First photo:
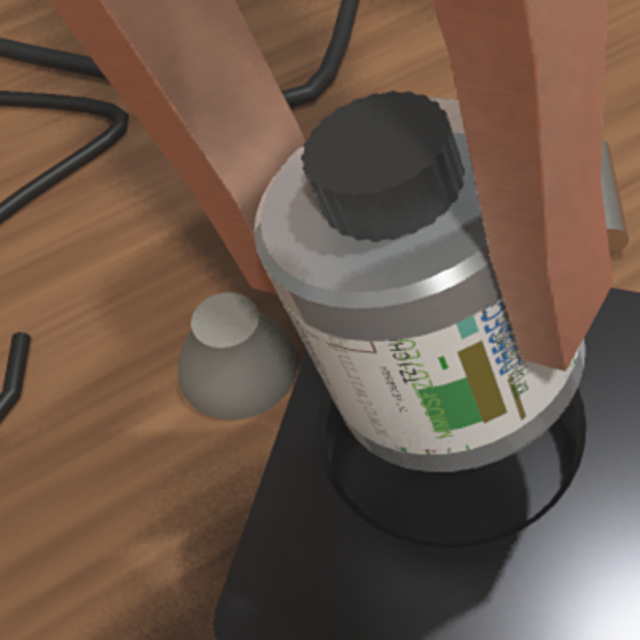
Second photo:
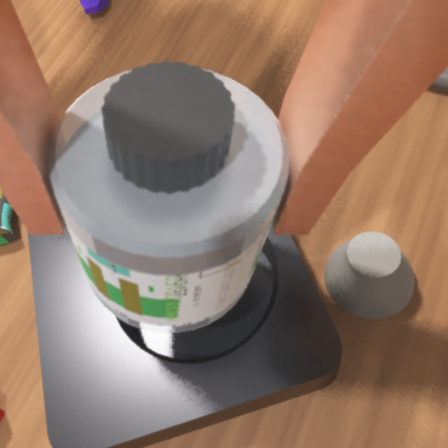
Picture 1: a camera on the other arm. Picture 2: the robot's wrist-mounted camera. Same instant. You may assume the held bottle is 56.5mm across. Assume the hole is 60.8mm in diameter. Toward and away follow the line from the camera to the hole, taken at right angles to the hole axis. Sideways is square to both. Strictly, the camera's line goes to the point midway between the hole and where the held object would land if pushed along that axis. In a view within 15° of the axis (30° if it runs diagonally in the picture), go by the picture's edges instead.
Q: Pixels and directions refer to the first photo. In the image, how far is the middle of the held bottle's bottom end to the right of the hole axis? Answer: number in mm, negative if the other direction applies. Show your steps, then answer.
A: Lower end at [461, 368], hole at [452, 421]
Gap along the axis ≈ 24.4 mm
Pushed straight in, it lands at [461, 422]
Its miss has a component of 9.2 px to the right
Scale that way ≈ 4.16 px/mm
Offset = 9.2 / 4.16 = 2.2 mm
Answer: 2.2

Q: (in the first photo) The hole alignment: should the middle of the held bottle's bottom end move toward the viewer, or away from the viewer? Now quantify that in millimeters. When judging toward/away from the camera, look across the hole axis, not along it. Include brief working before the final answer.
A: The first photo: lower end at [461, 368], hole at [452, 421]
The second photo: lower end at [168, 250], hole at [190, 274]
Let g be the gap along the axis, d the offset away from the first photo's camera, and s the offset to the right in the first photo
s ≈ 2.2 mm
In the first photo it looks 11.7 mm out along the axis: 0.49 g + 0.87 d - 0.01 s = 11.7
In the second photo it looks 10.6 mm out along the axis: 0.42 g - 0.91 d = 10.6
Solving: g = 24.5 mm, d = -0.3 mm
Answer: 0.3 mm away

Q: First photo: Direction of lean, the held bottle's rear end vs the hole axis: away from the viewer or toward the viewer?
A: Away
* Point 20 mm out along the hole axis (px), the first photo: [452, 377]
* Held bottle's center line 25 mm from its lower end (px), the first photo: [434, 296]
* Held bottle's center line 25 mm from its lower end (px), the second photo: [168, 212]
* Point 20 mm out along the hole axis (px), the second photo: [177, 252]
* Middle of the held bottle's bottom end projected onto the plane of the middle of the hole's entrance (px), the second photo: [184, 277]
